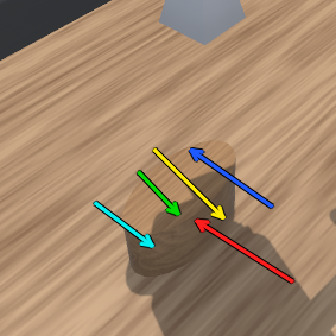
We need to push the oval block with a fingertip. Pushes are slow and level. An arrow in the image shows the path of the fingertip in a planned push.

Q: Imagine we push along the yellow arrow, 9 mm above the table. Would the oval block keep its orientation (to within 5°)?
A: No.
